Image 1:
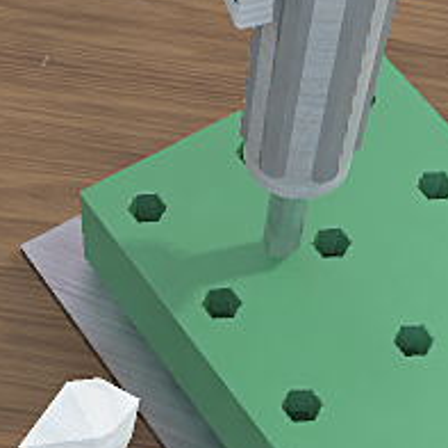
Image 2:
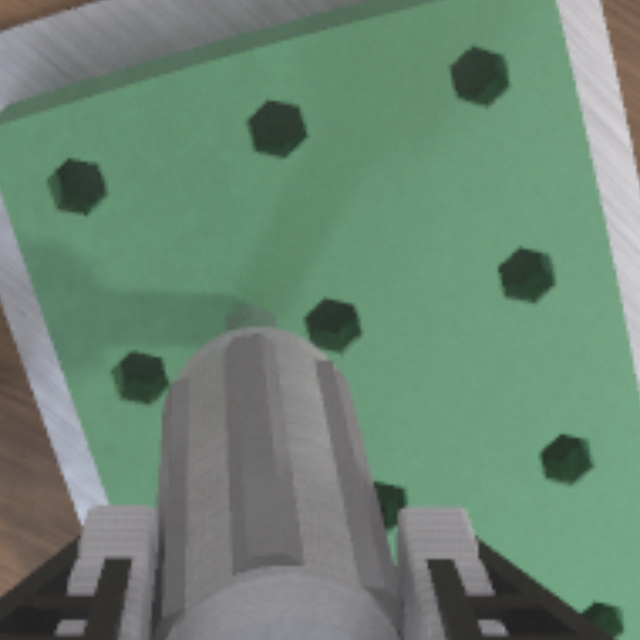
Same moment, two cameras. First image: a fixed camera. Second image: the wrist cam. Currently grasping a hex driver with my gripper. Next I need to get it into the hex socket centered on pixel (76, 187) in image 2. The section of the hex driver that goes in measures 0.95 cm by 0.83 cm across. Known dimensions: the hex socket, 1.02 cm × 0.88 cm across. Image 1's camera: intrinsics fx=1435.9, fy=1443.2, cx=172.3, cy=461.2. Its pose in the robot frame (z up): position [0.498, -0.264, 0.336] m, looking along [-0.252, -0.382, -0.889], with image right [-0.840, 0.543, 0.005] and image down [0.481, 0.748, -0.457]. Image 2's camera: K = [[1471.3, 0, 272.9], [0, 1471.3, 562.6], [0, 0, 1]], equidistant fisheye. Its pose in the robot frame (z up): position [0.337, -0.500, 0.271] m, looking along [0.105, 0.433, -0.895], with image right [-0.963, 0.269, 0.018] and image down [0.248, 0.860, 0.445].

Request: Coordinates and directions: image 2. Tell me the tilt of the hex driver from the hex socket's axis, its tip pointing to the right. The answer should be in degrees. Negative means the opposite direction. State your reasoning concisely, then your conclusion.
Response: Tip at [250, 328]
50 mm back along its center line: [261, 447]
If it were straight, that would be at [251, 438]
The difference has a component of 10.2 px to the right
At about 7.42 px/mm, that's 10.2 / 7.42 = 1.4 mm
Its rear end leans asin(1.4 / 50) = 2° that way, so its tip points to the left
Answer: -2
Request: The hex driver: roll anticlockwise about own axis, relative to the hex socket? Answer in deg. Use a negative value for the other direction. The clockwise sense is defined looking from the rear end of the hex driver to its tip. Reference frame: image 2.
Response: -16
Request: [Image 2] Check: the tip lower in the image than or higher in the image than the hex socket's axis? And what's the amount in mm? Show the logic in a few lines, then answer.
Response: Tip at [250, 328], hex socket at [76, 187]
Gap along the axis ≈ 3.3 mm
Pushed straight in, it lands at [250, 322]
Its miss has a component of 138.1 px toward the bottom of the picture
Scale that way ≈ 5.8 px/mm
Offset = 138.1 / 5.8 = 23.8 mm
Answer: 23.8 mm lower
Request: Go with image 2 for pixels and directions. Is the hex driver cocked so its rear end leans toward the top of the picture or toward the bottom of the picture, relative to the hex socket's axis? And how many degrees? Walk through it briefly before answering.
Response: Tip at [250, 328]
50 mm back along its center line: [261, 447]
If it were straight, that would be at [251, 438]
The difference has a component of 8.8 px toward the bottom of the picture
At about 6.89 px/mm, that's 8.8 / 6.89 = 1.3 mm
Its rear end leans asin(1.3 / 50) = 1° that way, so its tip points toward the top of the picture
Answer: 1 degree down
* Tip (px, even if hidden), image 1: [280, 245]
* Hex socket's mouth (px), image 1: [147, 207]
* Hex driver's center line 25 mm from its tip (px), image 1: [291, 184]
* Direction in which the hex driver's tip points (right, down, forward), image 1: [-0.04, 0.44, 0.90]
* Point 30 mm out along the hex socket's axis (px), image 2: [54, 229]
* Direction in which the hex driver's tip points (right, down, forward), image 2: [-0.04, -0.47, 0.88]
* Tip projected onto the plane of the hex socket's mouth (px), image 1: [279, 252]
